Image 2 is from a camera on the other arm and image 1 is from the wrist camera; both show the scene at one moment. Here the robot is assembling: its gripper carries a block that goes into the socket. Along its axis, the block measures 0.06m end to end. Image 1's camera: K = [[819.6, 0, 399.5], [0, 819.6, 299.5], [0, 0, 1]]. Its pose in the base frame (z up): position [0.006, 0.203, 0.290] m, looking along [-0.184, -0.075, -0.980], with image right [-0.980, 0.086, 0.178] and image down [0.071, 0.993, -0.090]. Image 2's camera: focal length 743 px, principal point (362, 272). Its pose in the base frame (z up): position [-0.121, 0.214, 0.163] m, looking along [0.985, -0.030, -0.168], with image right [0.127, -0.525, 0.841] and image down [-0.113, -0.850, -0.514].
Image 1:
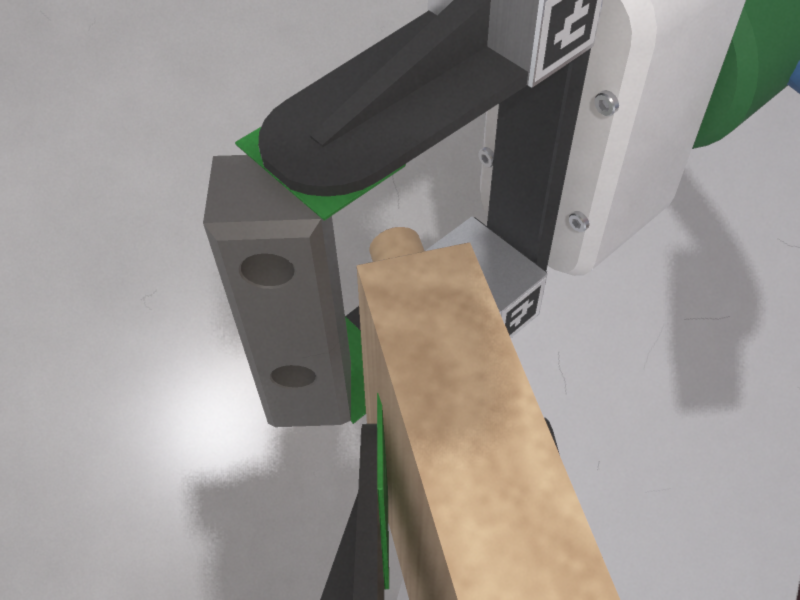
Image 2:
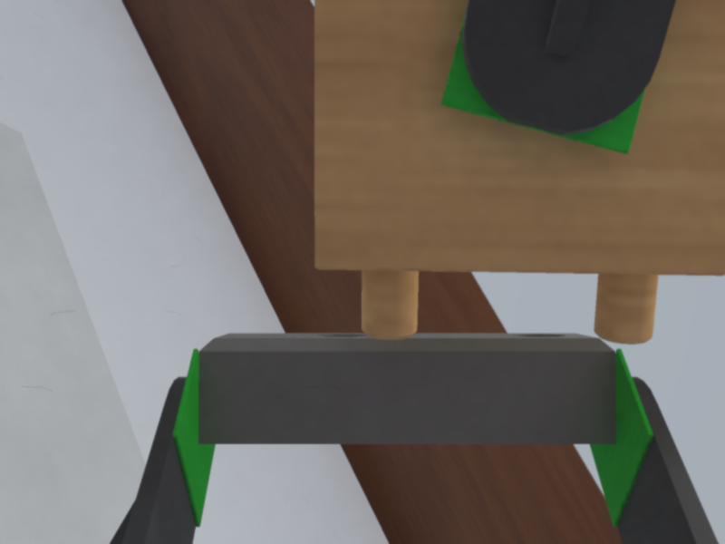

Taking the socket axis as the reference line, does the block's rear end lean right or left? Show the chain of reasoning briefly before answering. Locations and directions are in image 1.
Leading end at (394, 307)
30 mm back along its center line: (447, 469)
If it were straight, that would be at (399, 477)
The difference has a component of 47.5 px right
At about 6.96 px/mm, that's 47.5 / 6.96 = 6.8 mm
Its rear end leans asin(6.8 / 30) = 13° that way, so its leading end points left
Final answer: Right
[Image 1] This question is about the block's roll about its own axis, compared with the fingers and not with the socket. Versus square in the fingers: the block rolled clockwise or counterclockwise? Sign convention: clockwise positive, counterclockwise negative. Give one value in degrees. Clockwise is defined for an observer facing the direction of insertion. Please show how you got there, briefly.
Across its leading end, its midline runs from (372, 311) to (415, 302)
Square in the fingers, that would run from (372, 312) to (415, 302)
So it's rolled about 1° clockwise
Final answer: 1
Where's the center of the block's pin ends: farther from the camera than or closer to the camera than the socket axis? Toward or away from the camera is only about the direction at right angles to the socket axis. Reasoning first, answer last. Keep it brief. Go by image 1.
Image 1: leading end at (394, 307), socket at (281, 329)
Image 2: leading end at (505, 335), socket at (439, 335)
Let g be the gap along the axis, d the offset away from image 1's camera, and s the offset to the right in image 1
s ≈ 18.7 mm
In image 1 it looks -4.8 mm out along the axis: 0.83 g + 0.56 d - 0.04 s = -4.8
In image 2 it looks 9.1 mm across the axis (right is positive): -1.0 d + 0.01 s = 9.1
Solving: g = 1.1 mm, d = -8.9 mm
Final answer: Closer
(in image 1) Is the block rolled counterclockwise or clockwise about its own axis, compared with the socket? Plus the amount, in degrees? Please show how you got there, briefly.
Across its leading end, its midline runs from (372, 311) to (415, 302)
Matched to the socket, that would run from (372, 312) to (415, 302)
So it's rolled about 1° clockwise
Final answer: Clockwise, 1 degree
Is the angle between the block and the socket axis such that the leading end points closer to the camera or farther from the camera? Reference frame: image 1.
Farther
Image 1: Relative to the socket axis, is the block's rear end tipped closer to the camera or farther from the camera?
Closer
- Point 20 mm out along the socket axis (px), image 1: (274, 434)
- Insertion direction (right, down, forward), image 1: [-0.03, -0.81, 0.59]
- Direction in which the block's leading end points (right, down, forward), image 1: [-0.26, -0.77, 0.58]
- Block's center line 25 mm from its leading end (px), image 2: (515, 153)
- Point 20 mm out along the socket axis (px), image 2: (439, 214)
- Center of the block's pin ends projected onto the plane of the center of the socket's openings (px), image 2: (505, 343)
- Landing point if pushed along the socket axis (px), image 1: (393, 301)
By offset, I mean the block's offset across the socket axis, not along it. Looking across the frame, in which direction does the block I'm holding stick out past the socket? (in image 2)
To the right.
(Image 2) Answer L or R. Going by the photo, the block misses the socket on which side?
R
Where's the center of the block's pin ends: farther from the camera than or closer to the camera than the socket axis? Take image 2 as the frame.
Closer
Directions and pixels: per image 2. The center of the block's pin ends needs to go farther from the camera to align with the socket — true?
Yes
